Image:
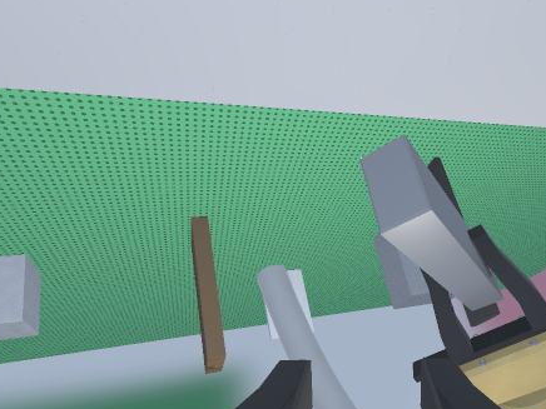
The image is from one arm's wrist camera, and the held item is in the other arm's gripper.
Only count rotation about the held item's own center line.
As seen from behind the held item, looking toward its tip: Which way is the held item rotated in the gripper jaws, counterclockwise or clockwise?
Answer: counterclockwise
